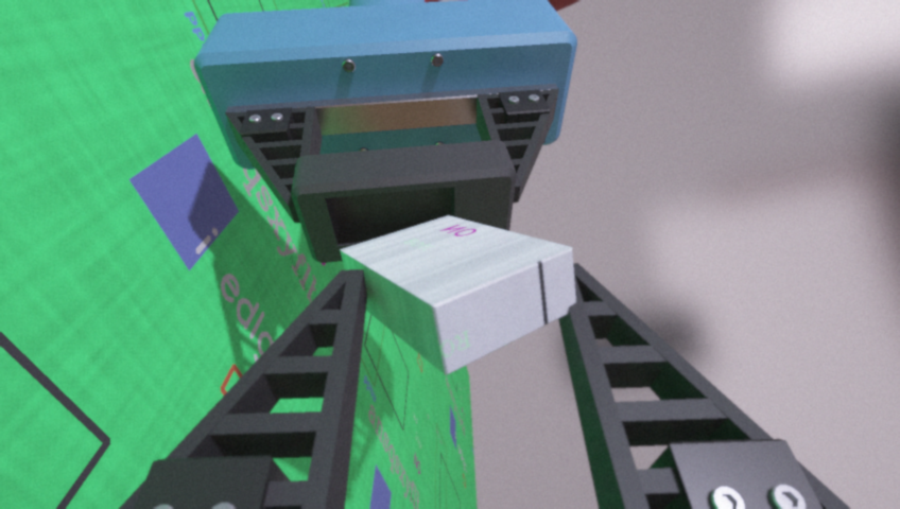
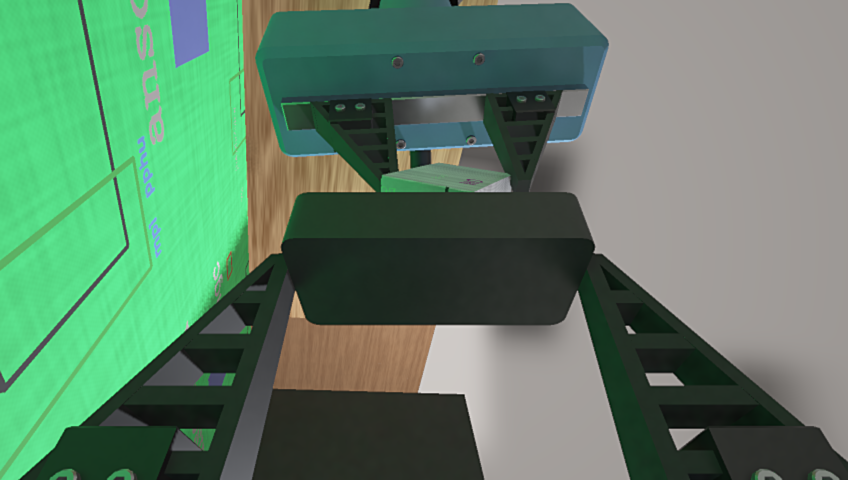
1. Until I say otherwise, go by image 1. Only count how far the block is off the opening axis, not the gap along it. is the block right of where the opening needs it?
yes
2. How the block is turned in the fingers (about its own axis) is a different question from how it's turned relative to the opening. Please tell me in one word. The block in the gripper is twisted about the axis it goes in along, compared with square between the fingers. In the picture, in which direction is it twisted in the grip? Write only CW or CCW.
CCW
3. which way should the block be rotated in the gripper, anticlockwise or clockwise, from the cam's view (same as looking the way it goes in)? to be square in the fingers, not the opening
clockwise
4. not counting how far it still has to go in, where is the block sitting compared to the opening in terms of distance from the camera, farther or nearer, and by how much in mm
nearer, 6.1 mm
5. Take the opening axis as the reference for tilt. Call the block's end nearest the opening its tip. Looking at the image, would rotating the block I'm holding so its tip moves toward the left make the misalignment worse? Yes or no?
Yes
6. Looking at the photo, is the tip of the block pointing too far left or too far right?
It's pointing too far left.
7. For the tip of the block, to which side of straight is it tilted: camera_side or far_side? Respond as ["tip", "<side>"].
["tip", "far_side"]
